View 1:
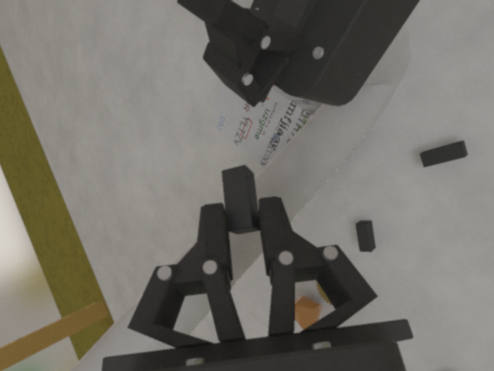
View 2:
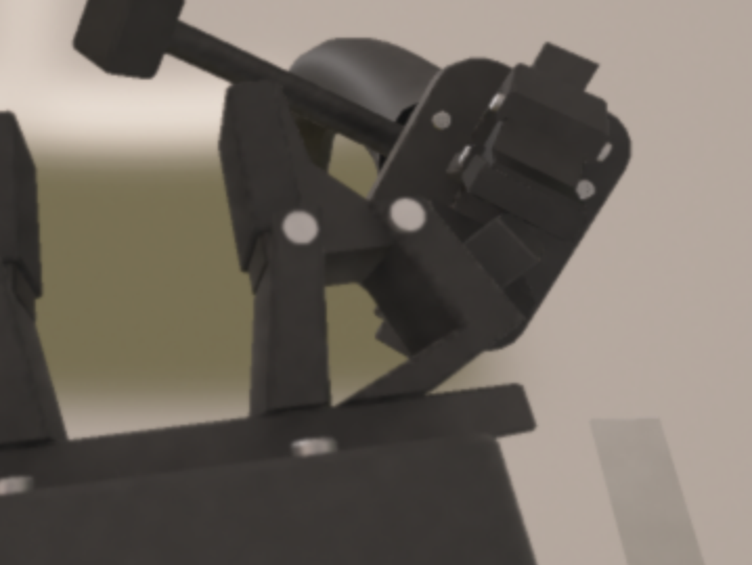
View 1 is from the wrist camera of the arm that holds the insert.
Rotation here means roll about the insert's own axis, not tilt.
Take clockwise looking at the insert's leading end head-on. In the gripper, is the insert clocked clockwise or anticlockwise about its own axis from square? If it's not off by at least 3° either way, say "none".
clockwise

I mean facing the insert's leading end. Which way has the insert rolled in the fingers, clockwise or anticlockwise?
clockwise
